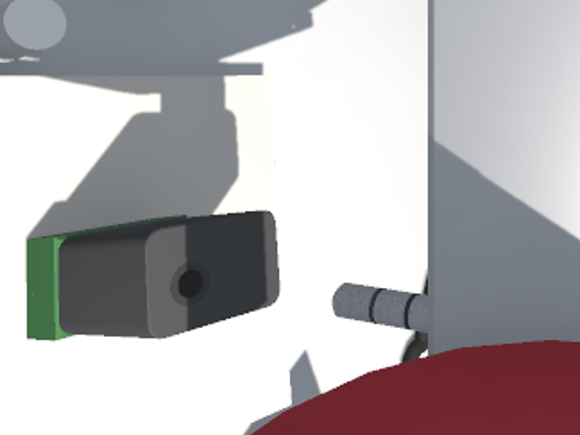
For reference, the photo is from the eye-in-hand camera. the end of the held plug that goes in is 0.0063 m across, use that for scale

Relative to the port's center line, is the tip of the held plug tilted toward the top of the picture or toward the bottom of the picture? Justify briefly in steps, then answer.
Tip at (339, 299)
10 mm back along its center line: (382, 306)
If it were straight, that would be at (375, 299)
The difference has a component of 7.5 px toward the bottom of the picture
At about 5.69 px/mm, that's 7.5 / 5.69 = 1.3 mm
Its tail end leans asin(1.3 / 10) = 7° that way, so its tip points toward the top of the picture
Answer: up
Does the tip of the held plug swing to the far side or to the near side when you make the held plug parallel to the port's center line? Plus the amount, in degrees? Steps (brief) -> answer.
If it were straight, the held plug would be seen about 41° from end-on
It's seen about 56° from end-on
Its tail end leans 56 - 41 = 15° to the far side, so its tip points to the near side
Answer: far side, 15°
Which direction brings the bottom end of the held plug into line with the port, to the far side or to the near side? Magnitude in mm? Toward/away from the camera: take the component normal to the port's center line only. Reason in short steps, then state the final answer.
Tip at (339, 299), port at (190, 283)
Gap along the axis ≈ 59.4 mm
Pushed straight in, it lands at (167, 298)
Its miss has a component of 20.7 px to the near side
Scale that way ≈ 3.94 px/mm
Offset = 20.7 / 3.94 = 5.3 mm
Answer: far side, 5.3 mm
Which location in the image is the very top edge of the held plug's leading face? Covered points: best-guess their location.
(341, 287)
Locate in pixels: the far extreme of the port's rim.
(203, 283)
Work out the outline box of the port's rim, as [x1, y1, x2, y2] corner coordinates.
[177, 269, 203, 297]
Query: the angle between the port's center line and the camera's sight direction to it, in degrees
32°
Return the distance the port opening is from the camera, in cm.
21.3 cm
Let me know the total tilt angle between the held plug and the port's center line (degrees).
16°
